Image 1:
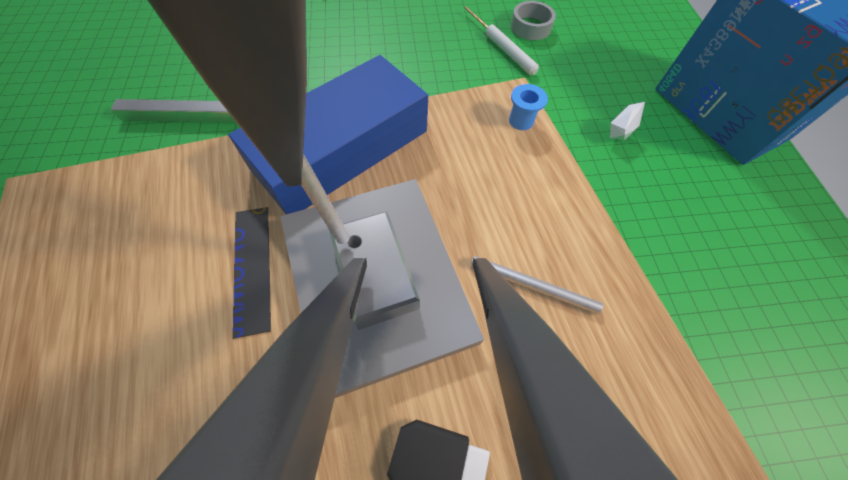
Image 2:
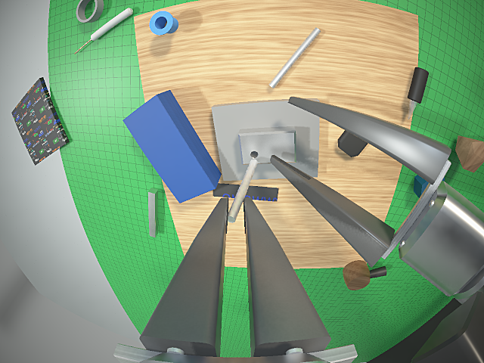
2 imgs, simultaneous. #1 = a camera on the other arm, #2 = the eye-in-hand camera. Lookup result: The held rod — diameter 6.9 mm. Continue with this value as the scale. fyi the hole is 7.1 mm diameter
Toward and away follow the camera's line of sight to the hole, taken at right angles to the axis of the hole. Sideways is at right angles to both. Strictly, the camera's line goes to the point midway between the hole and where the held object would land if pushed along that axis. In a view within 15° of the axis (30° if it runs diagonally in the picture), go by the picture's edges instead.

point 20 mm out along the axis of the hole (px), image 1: (348, 222)
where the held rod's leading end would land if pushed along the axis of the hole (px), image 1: (345, 244)
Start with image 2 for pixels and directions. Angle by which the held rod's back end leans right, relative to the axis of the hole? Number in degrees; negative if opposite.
-8
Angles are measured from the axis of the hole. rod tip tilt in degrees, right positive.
8
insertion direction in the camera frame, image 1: [-0.02, 0.46, 0.89]
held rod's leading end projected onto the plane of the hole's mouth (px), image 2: (254, 159)
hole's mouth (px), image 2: (254, 154)
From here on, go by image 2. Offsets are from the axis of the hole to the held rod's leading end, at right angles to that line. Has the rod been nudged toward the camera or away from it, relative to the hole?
Away from it
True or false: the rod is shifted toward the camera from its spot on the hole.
False
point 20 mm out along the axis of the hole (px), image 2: (252, 163)
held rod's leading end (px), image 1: (342, 238)
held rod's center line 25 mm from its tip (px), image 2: (247, 178)
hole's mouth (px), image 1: (354, 241)
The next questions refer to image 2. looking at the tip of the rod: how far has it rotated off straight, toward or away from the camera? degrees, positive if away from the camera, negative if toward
-9°
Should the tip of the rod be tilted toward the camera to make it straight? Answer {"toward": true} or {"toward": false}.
{"toward": false}
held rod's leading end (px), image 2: (254, 162)
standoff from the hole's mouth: 6 mm
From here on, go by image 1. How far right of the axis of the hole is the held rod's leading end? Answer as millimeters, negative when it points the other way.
-5
